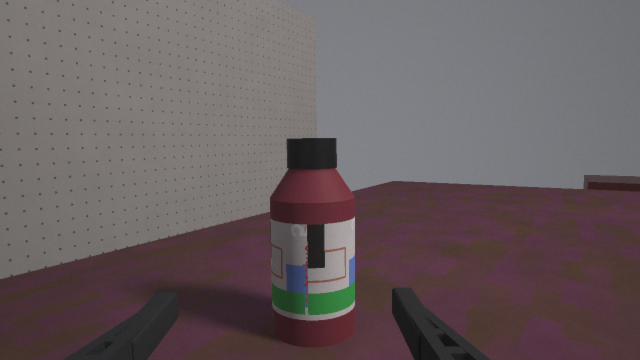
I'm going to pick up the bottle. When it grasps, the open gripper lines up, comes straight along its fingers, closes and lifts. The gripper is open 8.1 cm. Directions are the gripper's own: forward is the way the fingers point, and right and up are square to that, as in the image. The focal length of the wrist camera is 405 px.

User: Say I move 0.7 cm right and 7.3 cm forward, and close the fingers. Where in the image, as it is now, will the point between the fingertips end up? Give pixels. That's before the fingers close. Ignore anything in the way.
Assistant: (306, 250)

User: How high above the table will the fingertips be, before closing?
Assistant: 4.7 cm

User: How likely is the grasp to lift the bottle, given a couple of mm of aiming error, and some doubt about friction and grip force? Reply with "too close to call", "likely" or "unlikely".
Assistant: likely
